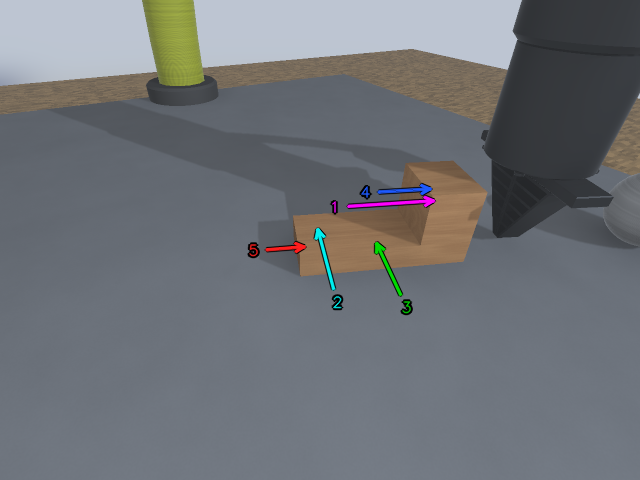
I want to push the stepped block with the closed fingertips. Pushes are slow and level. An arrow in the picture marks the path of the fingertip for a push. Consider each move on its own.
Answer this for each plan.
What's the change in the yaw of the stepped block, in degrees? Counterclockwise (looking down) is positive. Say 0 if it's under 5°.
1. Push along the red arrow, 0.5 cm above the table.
0
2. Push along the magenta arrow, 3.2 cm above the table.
0
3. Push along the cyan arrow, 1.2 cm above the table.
-27
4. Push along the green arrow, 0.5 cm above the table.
-23
